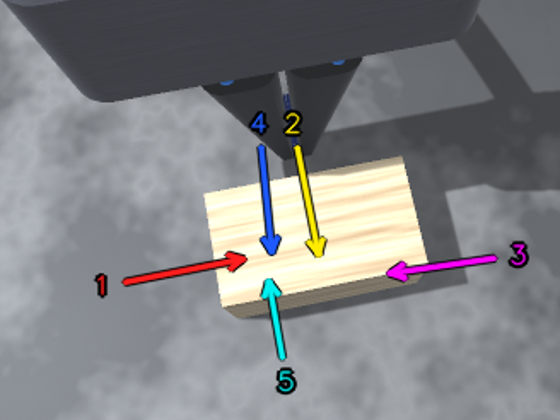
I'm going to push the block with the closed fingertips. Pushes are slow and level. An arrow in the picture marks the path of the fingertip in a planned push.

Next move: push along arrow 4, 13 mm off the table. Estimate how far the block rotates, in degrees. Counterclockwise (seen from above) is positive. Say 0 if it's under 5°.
29
